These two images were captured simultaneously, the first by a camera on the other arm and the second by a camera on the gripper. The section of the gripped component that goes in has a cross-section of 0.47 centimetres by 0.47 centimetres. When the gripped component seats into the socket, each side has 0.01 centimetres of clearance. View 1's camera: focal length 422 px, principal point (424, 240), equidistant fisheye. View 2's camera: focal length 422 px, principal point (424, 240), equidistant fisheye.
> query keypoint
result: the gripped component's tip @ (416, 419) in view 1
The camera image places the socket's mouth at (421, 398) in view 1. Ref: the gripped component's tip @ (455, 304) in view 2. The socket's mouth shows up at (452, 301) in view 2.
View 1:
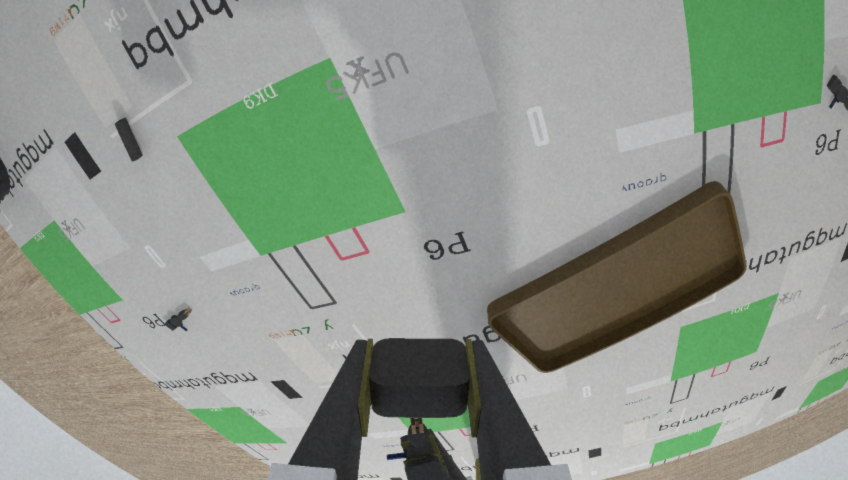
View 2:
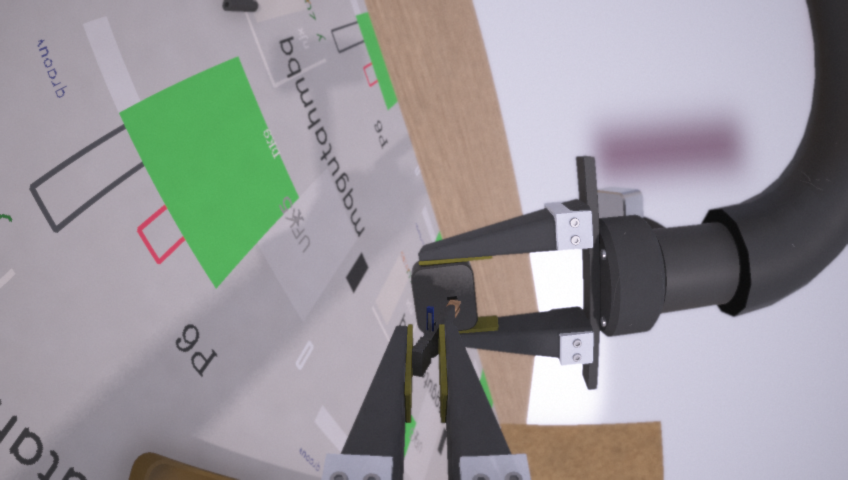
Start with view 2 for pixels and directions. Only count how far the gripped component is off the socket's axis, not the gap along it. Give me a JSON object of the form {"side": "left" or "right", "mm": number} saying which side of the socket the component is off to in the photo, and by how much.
{"side": "right", "mm": 1}

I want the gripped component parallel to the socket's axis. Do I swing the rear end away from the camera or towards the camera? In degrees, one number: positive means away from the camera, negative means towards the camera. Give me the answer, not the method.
-2

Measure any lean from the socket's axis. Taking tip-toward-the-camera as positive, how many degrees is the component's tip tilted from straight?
2 degrees

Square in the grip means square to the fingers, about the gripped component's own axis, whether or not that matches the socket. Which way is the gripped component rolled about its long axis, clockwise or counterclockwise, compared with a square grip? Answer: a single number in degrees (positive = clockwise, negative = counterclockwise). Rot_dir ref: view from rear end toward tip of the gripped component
-1

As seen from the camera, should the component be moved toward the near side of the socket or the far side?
far

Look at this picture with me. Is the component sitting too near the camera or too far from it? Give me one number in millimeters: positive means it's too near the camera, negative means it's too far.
+2 mm
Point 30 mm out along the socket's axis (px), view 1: (421, 450)
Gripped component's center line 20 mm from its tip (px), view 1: (418, 439)
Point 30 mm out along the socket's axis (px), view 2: (456, 325)
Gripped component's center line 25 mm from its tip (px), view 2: (439, 330)
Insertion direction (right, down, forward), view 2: [0.00, -0.21, 0.98]
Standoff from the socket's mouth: 0.010 m
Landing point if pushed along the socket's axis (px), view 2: (454, 297)
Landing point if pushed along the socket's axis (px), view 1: (416, 400)
